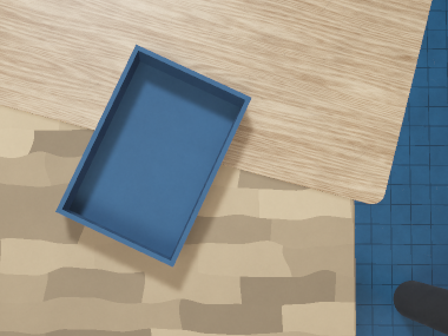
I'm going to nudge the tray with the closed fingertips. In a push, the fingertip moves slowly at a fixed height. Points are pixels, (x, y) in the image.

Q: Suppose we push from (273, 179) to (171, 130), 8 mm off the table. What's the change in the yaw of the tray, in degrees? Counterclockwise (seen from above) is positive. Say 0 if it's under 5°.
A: 26

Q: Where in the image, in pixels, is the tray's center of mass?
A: (154, 157)

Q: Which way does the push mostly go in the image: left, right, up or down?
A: left
